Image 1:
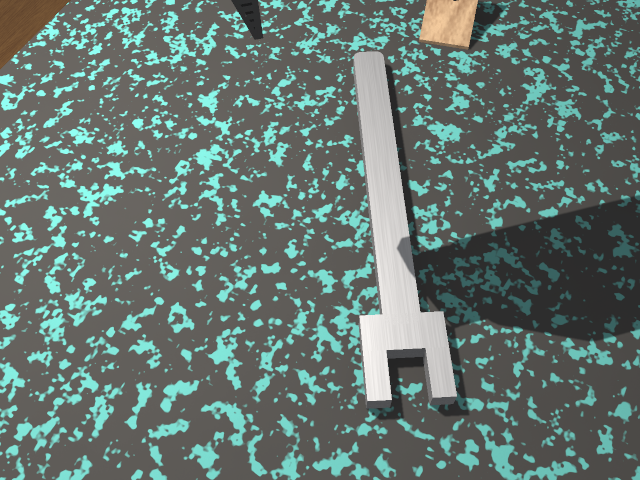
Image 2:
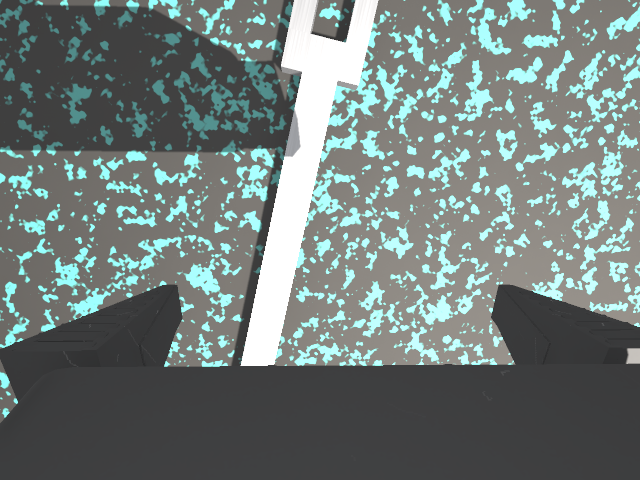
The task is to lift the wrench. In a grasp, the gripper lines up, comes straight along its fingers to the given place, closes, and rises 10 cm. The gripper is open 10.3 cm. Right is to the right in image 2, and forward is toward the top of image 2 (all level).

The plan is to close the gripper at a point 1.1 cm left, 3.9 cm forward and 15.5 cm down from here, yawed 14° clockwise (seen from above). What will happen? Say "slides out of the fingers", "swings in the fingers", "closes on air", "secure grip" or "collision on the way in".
secure grip
